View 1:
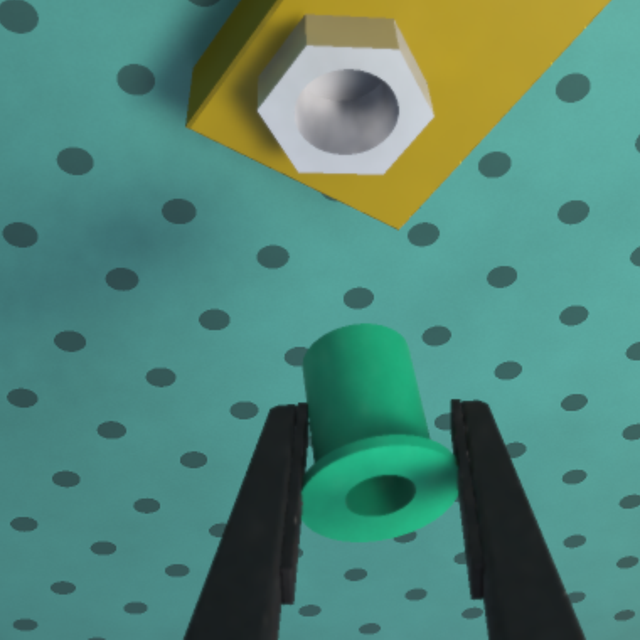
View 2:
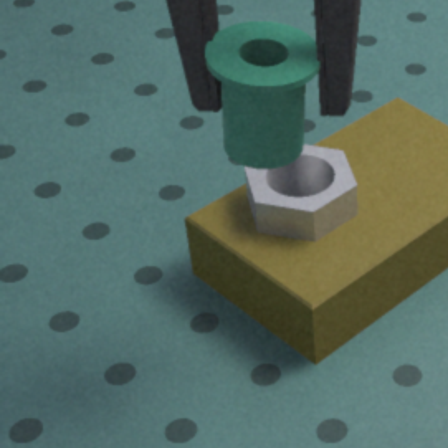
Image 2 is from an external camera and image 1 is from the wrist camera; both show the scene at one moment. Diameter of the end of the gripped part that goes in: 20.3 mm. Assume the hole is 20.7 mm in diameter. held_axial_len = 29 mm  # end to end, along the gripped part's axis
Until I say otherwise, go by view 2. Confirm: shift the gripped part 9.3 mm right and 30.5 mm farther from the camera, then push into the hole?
No. Tilt the gripped part's tail end 4° left and 2° farther from the camera, pivoting on its leading end. Then make that move, and push it straight in.
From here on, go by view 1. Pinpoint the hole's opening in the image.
(346, 113)
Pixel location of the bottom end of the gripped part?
(356, 360)
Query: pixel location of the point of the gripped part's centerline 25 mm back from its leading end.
(377, 477)
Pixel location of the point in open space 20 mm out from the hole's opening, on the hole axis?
(352, 177)
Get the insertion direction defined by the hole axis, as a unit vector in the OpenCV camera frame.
[-0.10, -0.59, 0.80]
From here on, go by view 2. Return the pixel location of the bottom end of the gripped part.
(263, 144)
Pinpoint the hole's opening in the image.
(300, 175)
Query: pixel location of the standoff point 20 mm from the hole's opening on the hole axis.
(296, 121)
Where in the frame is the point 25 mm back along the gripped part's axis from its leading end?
(263, 64)
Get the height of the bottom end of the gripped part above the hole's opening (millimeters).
35.3 mm
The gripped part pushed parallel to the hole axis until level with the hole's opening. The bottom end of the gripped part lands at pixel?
(273, 245)
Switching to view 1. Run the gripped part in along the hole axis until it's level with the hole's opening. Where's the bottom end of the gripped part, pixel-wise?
(346, 233)
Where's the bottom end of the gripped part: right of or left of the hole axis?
left
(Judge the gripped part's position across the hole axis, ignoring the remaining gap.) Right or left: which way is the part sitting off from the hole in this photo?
left
